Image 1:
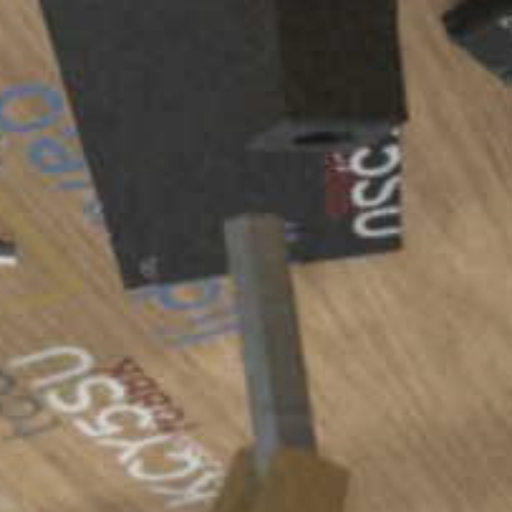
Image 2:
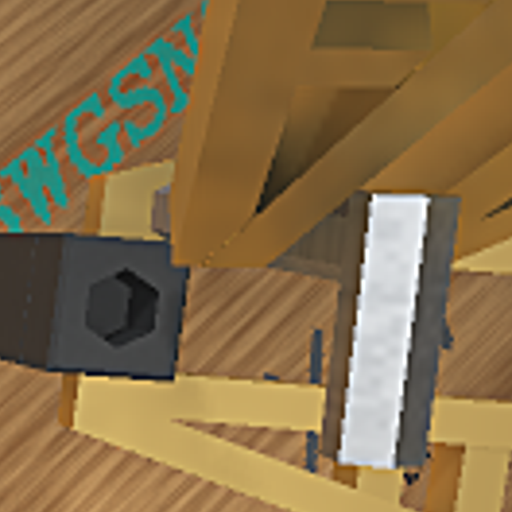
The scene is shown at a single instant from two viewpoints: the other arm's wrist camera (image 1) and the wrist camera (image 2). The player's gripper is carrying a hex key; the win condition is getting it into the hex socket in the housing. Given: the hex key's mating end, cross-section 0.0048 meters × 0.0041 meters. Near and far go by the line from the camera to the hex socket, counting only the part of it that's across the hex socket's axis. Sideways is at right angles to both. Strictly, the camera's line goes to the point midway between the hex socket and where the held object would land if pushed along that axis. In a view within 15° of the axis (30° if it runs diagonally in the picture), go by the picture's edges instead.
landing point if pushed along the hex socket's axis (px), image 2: (145, 212)
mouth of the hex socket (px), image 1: (324, 138)
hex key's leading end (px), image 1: (253, 217)
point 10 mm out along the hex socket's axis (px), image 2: (176, 315)
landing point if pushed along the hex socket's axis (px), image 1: (245, 136)
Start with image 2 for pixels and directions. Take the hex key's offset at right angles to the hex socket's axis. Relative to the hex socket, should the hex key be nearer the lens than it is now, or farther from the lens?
Nearer
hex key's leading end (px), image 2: (182, 211)
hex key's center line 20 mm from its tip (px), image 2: (310, 231)
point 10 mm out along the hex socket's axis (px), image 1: (336, 259)
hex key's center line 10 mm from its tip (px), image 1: (271, 343)
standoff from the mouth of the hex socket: 6.8 mm
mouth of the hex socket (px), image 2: (121, 308)
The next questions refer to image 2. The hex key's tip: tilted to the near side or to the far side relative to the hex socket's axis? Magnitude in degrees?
1° to the far side
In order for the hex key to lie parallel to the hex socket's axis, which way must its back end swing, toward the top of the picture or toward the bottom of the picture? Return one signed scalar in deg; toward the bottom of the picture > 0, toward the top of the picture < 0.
-3
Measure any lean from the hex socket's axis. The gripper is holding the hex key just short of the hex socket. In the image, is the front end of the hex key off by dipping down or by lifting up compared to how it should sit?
up
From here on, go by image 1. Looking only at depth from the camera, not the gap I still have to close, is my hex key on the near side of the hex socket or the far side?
It's on the near side.
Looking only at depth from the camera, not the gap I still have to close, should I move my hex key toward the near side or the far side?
Toward the far side.
